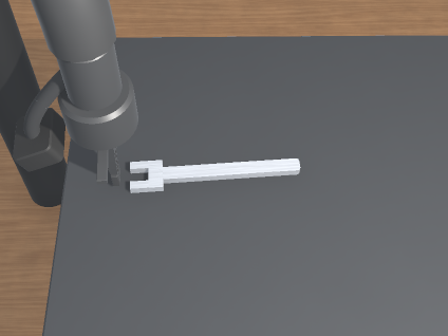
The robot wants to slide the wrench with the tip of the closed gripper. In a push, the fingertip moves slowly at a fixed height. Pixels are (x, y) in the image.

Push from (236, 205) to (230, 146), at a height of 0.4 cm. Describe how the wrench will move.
It slides, and turns counterclockwise by about 30° (seen from above).
